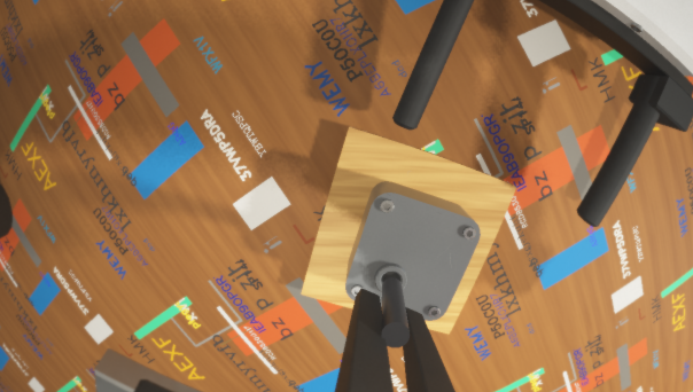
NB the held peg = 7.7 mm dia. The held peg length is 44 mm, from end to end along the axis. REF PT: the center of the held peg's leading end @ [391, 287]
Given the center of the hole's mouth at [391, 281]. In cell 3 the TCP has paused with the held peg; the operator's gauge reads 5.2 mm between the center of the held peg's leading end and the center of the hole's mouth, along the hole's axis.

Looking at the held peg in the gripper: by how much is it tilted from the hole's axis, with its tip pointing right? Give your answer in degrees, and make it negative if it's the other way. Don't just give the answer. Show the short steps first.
Tip at [391, 287]
30 mm back along its center line: [394, 316]
If it were straight, that would be at [397, 331]
The difference has a component of 1.6 px left
At about 3.26 px/mm, that's 1.6 / 3.26 = 0.5 mm
Its tail end leans asin(0.5 / 30) = 1° that way, so its tip points right
=> 1
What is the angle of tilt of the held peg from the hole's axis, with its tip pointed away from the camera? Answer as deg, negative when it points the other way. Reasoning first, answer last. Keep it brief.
If it were straight, the held peg would be seen about 28° from end-on
It's seen about 17° from end-on
Its tail end leans 28 - 17 = 11° closer to the camera, so its tip points farther from the camera
=> 11
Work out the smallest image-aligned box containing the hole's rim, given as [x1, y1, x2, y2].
[381, 272, 401, 289]
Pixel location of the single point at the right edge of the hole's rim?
[400, 279]
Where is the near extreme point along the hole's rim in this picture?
[389, 272]
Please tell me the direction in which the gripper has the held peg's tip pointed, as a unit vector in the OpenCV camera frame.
[0.07, -0.22, 0.97]
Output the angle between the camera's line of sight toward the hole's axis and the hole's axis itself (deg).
27°
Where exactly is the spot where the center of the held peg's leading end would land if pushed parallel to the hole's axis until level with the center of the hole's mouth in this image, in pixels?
[391, 281]
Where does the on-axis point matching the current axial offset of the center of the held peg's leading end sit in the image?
[391, 287]
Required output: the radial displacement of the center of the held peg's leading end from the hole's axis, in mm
0.0 mm
